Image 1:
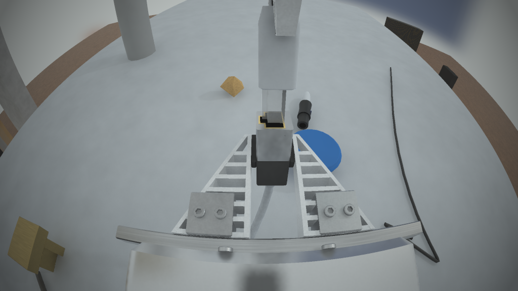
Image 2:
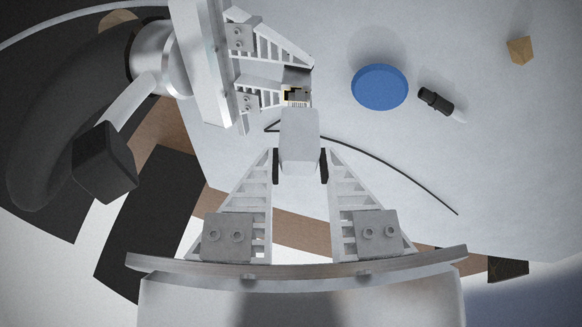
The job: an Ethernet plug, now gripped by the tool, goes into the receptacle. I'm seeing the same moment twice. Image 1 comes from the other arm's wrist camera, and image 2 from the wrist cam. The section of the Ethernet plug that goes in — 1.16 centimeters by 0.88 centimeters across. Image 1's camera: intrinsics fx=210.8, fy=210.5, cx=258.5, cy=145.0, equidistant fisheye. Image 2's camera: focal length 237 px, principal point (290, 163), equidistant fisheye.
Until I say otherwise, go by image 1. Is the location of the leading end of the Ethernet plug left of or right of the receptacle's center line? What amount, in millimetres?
0 mm
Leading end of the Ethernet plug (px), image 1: (274, 116)
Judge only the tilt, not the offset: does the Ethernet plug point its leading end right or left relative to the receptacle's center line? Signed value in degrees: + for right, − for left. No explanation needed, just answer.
+0.2
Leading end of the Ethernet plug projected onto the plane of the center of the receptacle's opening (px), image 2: (299, 97)
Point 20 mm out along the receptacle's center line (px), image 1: (275, 73)
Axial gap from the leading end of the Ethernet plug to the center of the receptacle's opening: 0 mm
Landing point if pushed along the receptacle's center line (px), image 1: (274, 117)
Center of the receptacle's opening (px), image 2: (295, 96)
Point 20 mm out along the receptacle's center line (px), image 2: (293, 123)
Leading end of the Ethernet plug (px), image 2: (299, 97)
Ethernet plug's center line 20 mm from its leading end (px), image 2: (299, 124)
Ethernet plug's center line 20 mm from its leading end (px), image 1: (276, 70)
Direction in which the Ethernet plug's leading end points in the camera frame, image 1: [0.00, 0.81, 0.59]
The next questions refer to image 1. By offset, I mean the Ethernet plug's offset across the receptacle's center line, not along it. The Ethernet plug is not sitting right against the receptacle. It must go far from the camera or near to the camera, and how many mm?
Near to the camera, by 2 mm.
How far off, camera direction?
2 mm too far from the camera.
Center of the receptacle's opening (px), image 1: (273, 119)
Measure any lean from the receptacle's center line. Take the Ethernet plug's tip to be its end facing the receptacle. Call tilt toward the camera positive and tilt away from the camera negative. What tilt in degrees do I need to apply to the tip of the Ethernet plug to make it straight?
-1.7°
